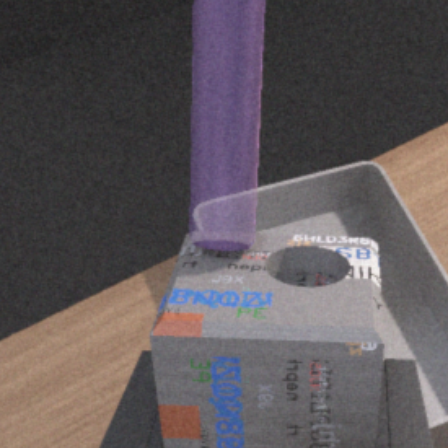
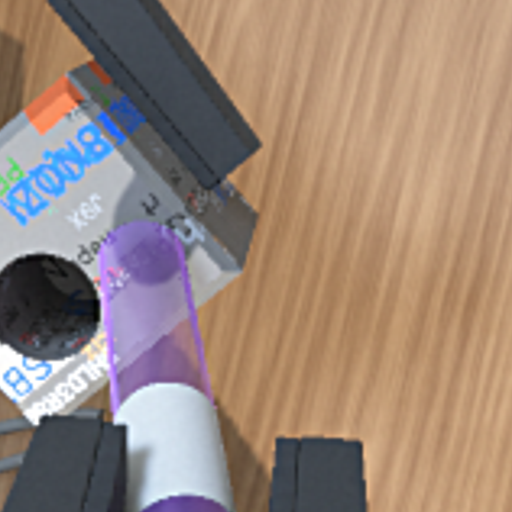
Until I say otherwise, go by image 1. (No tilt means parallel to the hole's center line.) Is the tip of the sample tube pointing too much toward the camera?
Yes

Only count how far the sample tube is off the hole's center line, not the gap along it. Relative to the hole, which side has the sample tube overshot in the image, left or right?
Left

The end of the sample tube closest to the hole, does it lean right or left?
It leans left.

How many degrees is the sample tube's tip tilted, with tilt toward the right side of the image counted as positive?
-4°

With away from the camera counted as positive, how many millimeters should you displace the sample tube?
-3.7 mm

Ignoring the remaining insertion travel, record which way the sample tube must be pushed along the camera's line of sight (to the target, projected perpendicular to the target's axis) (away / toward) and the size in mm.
Toward, 3.7 mm
